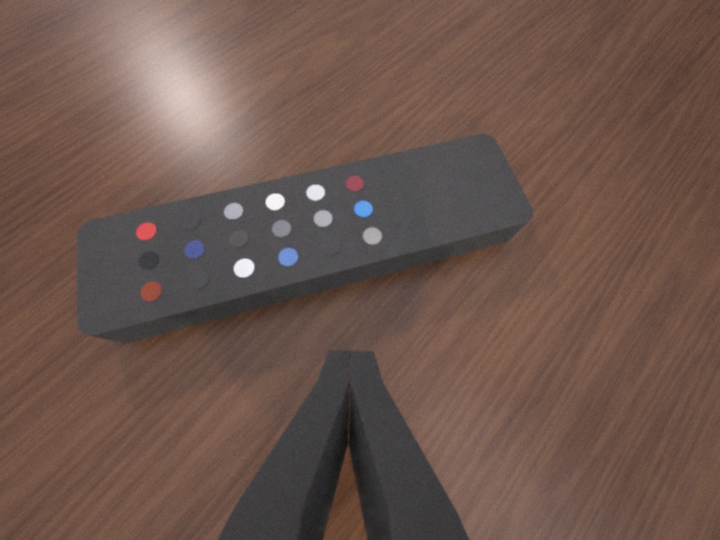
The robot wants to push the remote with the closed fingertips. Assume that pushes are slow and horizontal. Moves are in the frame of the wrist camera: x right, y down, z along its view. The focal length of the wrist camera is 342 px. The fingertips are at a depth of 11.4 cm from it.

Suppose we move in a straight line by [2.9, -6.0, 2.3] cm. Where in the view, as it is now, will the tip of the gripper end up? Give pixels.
[424, 212]

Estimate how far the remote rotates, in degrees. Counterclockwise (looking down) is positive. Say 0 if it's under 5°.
15
